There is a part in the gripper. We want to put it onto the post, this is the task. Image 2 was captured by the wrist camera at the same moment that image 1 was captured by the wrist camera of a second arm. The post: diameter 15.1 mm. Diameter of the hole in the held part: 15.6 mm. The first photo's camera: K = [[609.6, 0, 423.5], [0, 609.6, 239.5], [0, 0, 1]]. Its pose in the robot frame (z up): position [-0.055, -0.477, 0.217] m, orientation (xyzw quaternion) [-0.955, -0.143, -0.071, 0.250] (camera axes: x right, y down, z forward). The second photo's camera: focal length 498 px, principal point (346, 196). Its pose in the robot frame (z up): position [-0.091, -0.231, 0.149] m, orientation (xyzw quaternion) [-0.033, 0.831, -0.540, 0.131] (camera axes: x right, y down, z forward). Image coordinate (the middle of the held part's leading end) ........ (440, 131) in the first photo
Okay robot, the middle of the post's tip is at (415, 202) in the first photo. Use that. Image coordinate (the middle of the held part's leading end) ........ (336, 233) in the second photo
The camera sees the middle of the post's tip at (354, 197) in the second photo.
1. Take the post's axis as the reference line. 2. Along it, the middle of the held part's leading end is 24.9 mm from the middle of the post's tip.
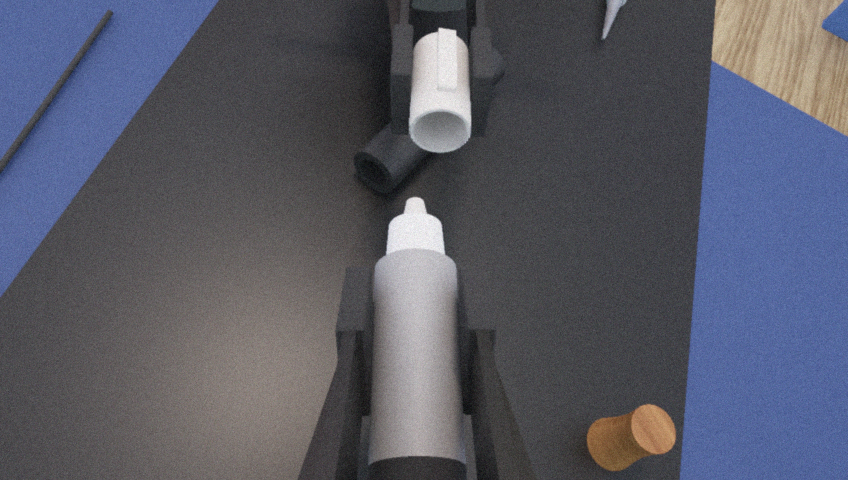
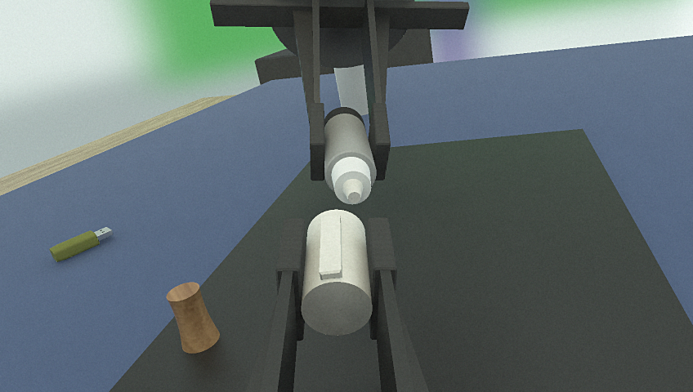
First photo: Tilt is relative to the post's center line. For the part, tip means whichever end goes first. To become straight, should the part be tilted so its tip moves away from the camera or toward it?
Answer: It should be tilted so its tip moves away from the camera.
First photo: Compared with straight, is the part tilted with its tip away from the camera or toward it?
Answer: It's tilted with its tip toward the camera.
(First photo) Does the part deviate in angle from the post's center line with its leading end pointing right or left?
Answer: left
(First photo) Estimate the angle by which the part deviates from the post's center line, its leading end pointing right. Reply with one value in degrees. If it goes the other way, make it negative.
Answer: -2
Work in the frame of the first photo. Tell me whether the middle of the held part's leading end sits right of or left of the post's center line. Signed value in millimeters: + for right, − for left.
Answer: 7.3
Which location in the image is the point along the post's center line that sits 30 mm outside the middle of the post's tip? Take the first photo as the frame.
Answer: (414, 118)
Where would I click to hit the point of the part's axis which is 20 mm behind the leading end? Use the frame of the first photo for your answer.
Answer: (440, 85)
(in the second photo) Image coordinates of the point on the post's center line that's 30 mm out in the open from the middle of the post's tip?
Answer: (361, 242)
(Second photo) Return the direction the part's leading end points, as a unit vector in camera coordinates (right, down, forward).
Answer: [-0.02, -0.50, 0.87]
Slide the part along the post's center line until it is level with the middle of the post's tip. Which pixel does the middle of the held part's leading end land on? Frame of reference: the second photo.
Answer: (333, 197)
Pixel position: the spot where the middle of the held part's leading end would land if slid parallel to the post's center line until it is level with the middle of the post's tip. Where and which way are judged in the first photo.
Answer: (442, 202)
